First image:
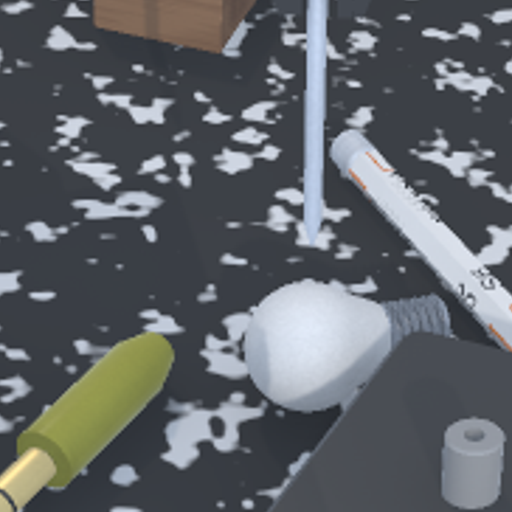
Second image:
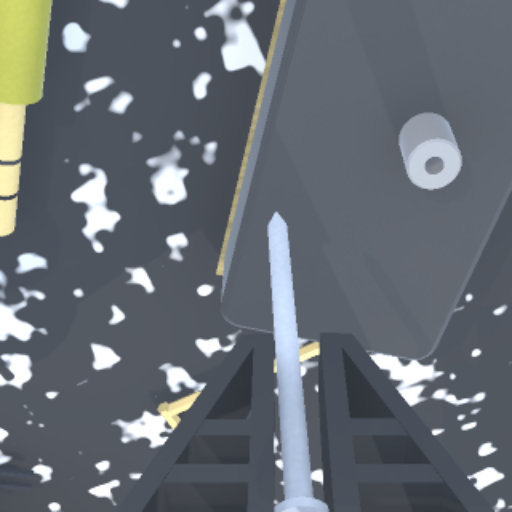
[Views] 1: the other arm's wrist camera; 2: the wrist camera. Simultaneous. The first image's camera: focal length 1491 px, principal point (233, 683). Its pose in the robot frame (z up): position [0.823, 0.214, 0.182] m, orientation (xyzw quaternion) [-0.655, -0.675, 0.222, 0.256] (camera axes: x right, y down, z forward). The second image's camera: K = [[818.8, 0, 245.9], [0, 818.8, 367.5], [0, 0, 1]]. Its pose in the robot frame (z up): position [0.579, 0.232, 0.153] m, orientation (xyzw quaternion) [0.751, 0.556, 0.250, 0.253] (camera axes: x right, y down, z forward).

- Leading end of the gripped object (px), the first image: (311, 246)
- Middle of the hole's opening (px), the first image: (474, 434)
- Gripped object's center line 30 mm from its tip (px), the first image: (316, 39)
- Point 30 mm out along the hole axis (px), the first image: (488, 257)
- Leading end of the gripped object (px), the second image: (276, 213)
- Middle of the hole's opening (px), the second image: (434, 165)
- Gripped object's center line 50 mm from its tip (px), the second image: (298, 493)
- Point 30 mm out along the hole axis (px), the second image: (467, 265)
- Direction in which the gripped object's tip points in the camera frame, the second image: [-0.01, -0.64, 0.77]
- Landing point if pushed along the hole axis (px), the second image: (276, 132)
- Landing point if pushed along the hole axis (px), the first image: (314, 393)
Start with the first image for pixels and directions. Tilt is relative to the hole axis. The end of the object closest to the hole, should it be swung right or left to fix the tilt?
It should be swung right.
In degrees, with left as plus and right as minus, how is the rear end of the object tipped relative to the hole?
-2°
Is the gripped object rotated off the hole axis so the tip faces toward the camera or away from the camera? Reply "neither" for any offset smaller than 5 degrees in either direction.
neither
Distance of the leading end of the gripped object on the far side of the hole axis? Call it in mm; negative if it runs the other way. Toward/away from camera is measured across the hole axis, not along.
9.9
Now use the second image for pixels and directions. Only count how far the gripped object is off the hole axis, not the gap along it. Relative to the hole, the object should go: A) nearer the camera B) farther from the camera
B
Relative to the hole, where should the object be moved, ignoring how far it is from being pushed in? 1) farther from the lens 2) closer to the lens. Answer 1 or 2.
1
